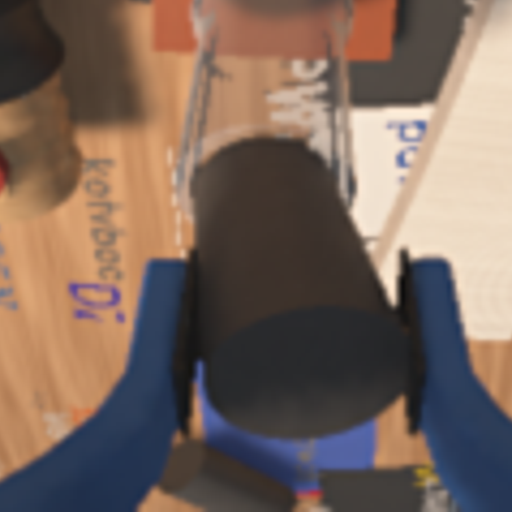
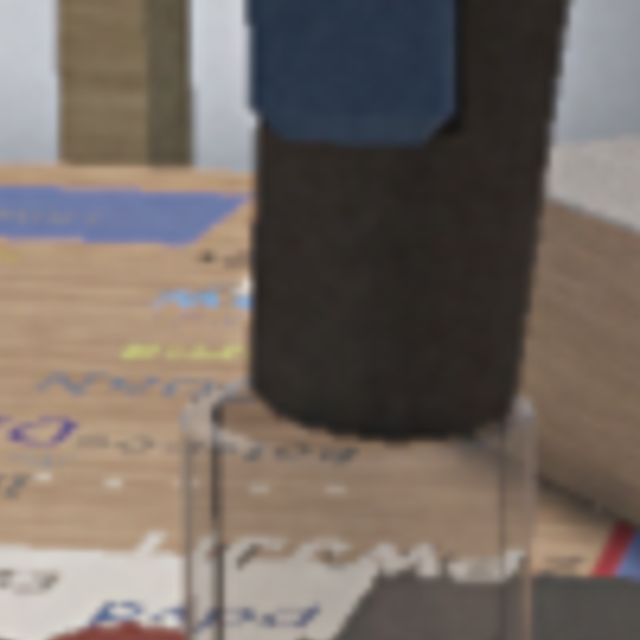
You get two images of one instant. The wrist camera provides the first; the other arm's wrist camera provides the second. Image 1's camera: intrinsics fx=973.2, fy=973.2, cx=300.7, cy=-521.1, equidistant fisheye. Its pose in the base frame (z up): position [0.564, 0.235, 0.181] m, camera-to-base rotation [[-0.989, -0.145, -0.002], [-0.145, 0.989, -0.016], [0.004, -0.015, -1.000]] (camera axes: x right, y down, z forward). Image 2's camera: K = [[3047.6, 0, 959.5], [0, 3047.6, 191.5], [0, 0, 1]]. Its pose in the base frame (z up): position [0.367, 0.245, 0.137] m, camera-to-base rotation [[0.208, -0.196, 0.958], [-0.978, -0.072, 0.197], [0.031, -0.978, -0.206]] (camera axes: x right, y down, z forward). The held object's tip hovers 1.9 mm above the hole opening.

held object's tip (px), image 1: [263, 192]
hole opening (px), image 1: [264, 192]
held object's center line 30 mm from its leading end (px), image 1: [300, 338]
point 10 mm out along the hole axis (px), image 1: [262, 242]
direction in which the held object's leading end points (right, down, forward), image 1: [-0.15, 0.14, 0.98]
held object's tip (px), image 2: [383, 382]
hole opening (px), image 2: [358, 408]
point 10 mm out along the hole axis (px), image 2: [356, 265]
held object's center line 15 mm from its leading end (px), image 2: [400, 178]
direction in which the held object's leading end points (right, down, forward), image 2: [-0.14, 0.92, 0.36]
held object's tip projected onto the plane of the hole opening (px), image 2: [384, 409]
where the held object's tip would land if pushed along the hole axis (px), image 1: [264, 183]
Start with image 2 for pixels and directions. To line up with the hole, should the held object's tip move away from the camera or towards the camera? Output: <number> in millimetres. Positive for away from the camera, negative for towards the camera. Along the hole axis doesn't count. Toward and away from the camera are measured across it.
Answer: 0.4
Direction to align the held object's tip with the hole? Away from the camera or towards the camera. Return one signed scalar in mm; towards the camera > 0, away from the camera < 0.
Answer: -0.4
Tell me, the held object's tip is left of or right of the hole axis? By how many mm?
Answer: right, 1.7 mm
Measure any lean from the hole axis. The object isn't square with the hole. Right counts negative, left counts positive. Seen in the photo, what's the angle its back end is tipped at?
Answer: -5°
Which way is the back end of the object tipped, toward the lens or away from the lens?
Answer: Toward the lens
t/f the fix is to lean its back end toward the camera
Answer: false
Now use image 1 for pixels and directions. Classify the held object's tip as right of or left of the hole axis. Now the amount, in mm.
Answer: left, 0.1 mm
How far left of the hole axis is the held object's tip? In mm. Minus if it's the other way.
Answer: 0.1
